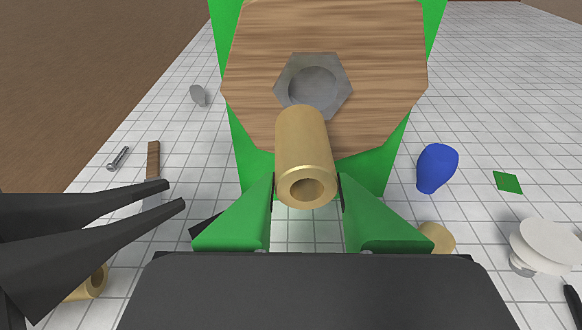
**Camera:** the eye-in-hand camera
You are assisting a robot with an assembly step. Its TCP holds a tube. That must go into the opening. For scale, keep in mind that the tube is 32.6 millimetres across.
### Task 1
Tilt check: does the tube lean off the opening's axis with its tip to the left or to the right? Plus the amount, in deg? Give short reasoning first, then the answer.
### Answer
Tip at [299, 126]
50 mm back along its center line: [305, 180]
If it were straight, that would be at [305, 180]
The difference has a component of 0.0 px to the right
At about 1.92 px/mm, that's 0.0 / 1.92 = 0.0 mm
Its back end leans asin(0.0 / 50) = 0° that way
Answer: 0 degrees
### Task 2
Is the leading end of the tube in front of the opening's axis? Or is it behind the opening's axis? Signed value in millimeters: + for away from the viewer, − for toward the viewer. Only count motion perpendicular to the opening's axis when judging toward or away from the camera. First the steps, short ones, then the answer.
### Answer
Tip at [299, 126], opening at [312, 90]
Gap along the axis ≈ 29.0 mm
Pushed straight in, it lands at [297, 103]
Its miss has a component of 10.4 px away from the viewer
Scale that way ≈ 1.24 px/mm
Offset = 10.4 / 1.24 = 8.4 mm
Answer: 8.4
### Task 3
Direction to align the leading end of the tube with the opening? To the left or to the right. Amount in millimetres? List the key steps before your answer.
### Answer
Tip at [299, 126], opening at [312, 90]
Gap along the axis ≈ 29.0 mm
Pushed straight in, it lands at [297, 103]
Its miss has a component of 17.2 px to the left
Scale that way ≈ 1.39 px/mm
Offset = 17.2 / 1.39 = 12.4 mm
Answer: right, 12.4 mm
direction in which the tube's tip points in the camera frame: [-0.03, -0.66, 0.75]
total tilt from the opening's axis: 0 degrees
